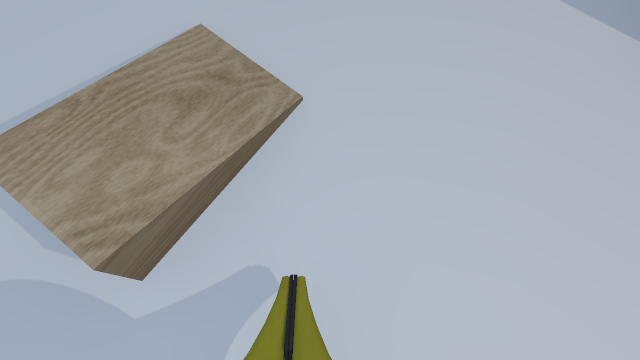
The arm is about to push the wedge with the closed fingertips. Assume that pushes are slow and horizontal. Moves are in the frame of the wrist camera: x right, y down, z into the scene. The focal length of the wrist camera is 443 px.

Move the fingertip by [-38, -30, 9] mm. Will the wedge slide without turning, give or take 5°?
Yes.

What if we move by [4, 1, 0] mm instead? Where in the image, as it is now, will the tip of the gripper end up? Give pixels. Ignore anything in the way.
[308, 288]
